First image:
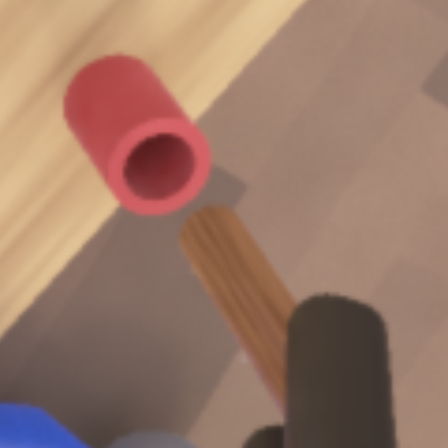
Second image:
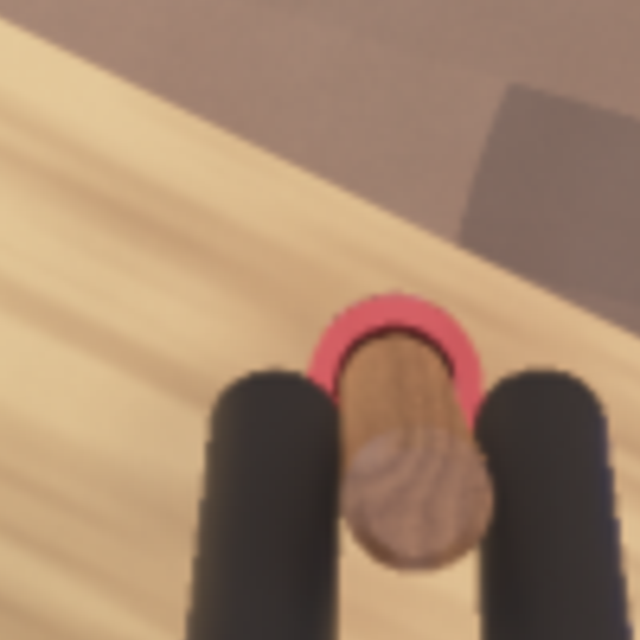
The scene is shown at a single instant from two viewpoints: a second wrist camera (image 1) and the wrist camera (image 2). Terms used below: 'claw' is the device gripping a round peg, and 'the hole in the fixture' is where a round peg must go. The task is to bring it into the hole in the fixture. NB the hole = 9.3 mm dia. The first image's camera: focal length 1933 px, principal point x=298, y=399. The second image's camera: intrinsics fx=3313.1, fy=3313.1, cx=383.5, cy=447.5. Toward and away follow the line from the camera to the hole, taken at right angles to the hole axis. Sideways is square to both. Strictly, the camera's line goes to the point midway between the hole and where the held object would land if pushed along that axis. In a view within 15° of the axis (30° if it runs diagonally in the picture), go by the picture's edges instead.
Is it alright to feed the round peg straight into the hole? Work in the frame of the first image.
Yes. It's lined up and straight, so guide it straight in.
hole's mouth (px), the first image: x=159, y=167
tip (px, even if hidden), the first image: x=208, y=229
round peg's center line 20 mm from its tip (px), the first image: x=264, y=317
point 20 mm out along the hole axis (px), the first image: x=216, y=245
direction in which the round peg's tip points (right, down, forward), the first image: [-0.34, -0.55, 0.76]
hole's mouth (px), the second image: x=395, y=385
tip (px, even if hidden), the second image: x=395, y=389
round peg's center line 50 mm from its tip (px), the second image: x=410, y=467
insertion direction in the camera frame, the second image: [0.00, -0.07, 1.00]
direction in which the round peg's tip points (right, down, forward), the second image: [-0.01, -0.10, 0.99]
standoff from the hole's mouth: 16 mm
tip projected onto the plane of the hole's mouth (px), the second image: x=394, y=379
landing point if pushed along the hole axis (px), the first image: x=163, y=167
